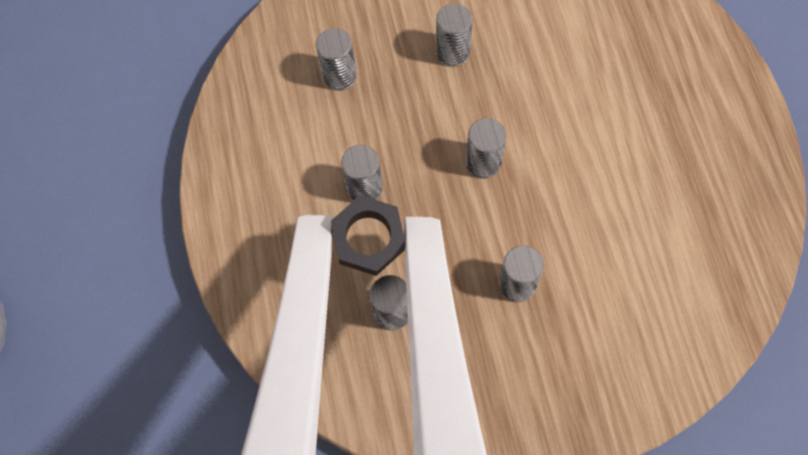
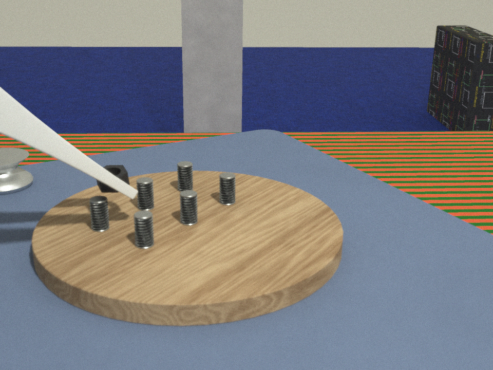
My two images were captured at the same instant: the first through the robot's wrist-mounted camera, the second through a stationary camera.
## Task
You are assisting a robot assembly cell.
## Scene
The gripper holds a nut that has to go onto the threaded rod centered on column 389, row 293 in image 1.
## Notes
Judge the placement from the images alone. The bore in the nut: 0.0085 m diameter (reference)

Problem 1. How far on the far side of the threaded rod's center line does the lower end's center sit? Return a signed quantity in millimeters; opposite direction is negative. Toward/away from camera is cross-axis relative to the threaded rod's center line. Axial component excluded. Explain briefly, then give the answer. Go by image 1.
Image 1: lower end at [368, 239], threaded rod at [389, 293]
Image 2: lower end at [113, 185], threaded rod at [98, 198]
Let g be the gap along the axis, d the offset away from image 1's camera, and s the offset to the right in image 1
s ≈ -2.2 mm
In image 1 it looks 11.0 mm out along the axis: 0.28 g + 0.96 d + 0.02 s = 11.0
In image 2 it looks 5.4 mm out along the axis: 0.93 g + 0.24 d - 0.3 s = 5.4
Solving: g = 2.3 mm, d = 10.8 mm
=> 10.8
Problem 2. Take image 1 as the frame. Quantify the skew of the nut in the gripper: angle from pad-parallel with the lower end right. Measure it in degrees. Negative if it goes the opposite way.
0
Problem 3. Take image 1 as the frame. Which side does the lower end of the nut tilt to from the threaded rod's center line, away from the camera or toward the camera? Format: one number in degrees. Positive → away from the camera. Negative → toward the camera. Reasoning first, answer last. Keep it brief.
If it were straight, the nut would be seen about 20° from end-on
It's seen about 10° from end-on
Its top leans 20 - 10 = 10° toward the camera, so its lower end points away from the camera
=> 10
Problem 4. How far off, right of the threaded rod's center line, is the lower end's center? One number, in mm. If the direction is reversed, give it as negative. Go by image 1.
-2.2
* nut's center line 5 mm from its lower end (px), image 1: [368, 234]
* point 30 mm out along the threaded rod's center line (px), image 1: [381, 241]
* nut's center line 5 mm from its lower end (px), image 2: [111, 175]
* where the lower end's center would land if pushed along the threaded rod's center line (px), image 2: [113, 190]
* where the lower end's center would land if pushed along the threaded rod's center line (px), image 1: [369, 243]
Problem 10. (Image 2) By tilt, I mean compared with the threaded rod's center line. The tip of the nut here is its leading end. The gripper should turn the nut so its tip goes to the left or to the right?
So the tip goes to the left.
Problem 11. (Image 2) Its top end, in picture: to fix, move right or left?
right
